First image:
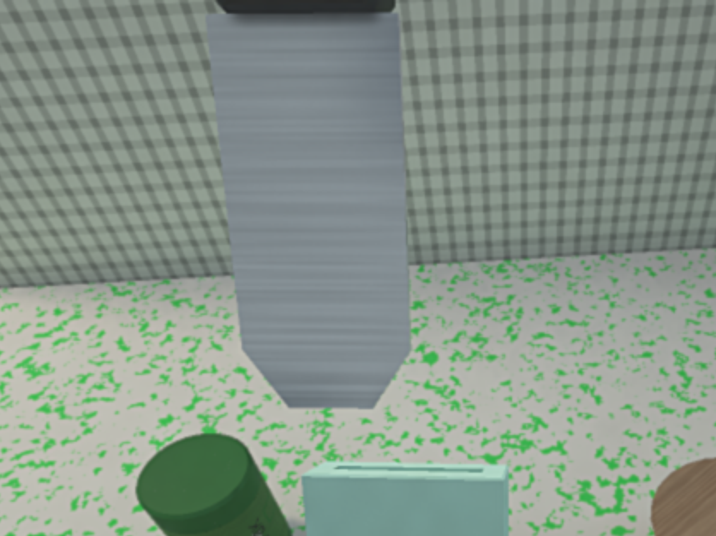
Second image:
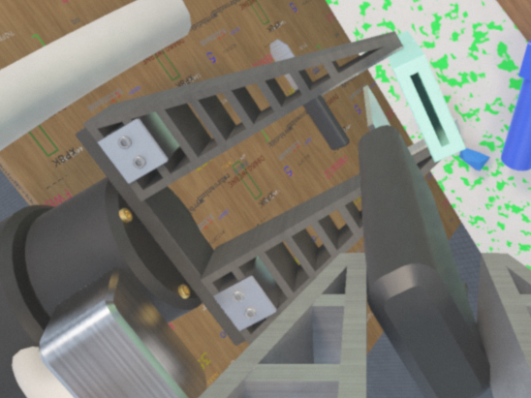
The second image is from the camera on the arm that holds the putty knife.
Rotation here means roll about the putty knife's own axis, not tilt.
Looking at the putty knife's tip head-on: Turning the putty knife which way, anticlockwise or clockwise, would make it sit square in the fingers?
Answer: anticlockwise
